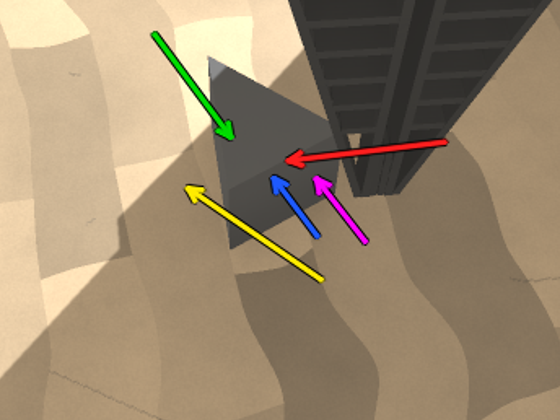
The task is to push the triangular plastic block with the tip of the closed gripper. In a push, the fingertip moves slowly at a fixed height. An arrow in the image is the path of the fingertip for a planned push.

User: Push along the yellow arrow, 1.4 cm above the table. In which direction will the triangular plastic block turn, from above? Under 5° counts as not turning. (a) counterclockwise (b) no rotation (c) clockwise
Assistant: c
